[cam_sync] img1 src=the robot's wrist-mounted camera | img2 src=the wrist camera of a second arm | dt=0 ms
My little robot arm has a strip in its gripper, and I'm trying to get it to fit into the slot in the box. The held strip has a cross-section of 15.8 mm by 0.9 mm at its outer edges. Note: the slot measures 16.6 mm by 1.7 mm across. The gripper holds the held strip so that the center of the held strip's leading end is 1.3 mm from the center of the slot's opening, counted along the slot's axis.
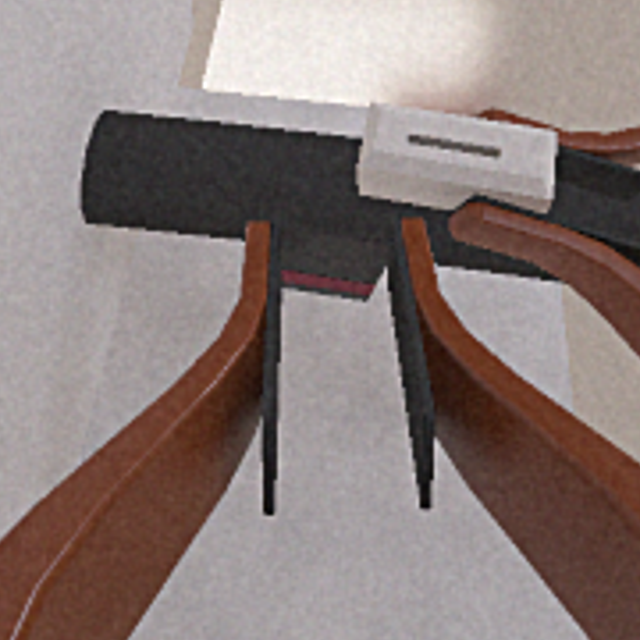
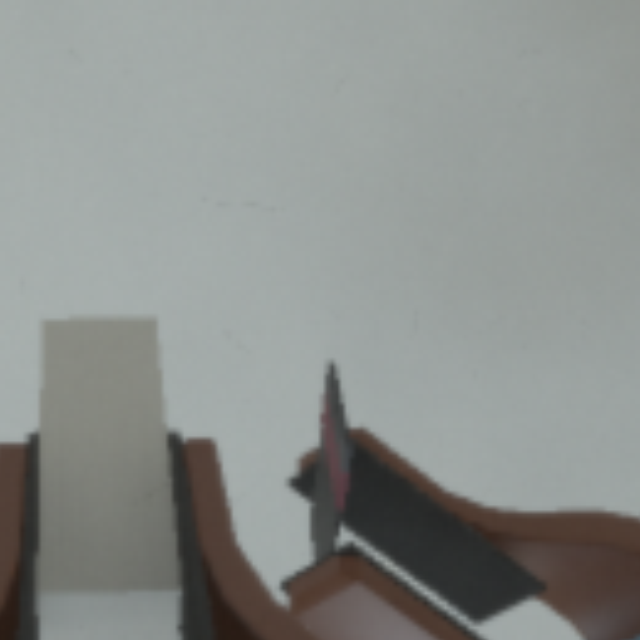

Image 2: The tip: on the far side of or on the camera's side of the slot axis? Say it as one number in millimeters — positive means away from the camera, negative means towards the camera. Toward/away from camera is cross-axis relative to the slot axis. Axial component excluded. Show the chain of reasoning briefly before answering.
Image 2: tip at (339, 401), slot at (107, 526)
Image 1: tip at (319, 291), slot at (452, 145)
Let g be the gap along the axis, d the offset away from image 2's camera, and s the offset to the right in image 2
s ≈ 25.3 mm
In image 2 it looks -15.5 mm out along the axis: 0.58 g - 0.81 d + 0.12 s = -15.5
In image 1 it looks -16.6 mm across the axis (right is positive): -0.97 d + 0.26 s = -16.6
Solving: g = 1.4 mm, d = 23.9 mm
So: 23.9

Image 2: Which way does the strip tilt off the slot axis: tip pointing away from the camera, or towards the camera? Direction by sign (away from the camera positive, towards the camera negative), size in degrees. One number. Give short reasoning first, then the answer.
Tip at (339, 401)
20 mm back along its center line: (324, 519)
If it were straight, that would be at (321, 501)
The difference has a component of 18.5 px towards the camera
At about 6.31 px/mm, that's 18.5 / 6.31 = 2.9 mm
Its rear end leans asin(2.9 / 20) = 8° that way, so its tip points away from the camera
So: 8

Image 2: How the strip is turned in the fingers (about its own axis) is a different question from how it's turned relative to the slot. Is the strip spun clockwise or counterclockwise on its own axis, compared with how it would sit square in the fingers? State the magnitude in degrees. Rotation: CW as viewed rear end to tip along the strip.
clockwise, 9°
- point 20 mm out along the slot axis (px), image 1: (462, 93)
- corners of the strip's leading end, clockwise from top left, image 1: (271, 280), (367, 296), (366, 302), (270, 286)
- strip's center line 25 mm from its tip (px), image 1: (337, 244)
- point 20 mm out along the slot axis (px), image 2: (105, 628)
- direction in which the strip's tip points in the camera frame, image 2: [0.02, -0.90, -0.44]
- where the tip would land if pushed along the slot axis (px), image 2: (340, 394)
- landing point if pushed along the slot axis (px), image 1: (319, 293)

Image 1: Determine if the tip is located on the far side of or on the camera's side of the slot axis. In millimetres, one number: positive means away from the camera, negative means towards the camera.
-27.7

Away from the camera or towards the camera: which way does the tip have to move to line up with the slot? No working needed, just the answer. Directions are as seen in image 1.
away
